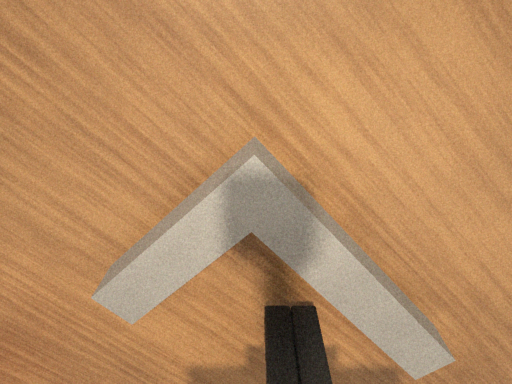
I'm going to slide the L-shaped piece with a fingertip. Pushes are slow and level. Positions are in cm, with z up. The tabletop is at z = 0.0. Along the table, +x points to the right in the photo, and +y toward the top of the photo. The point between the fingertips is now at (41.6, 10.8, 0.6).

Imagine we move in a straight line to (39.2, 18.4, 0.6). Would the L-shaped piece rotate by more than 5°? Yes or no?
Yes
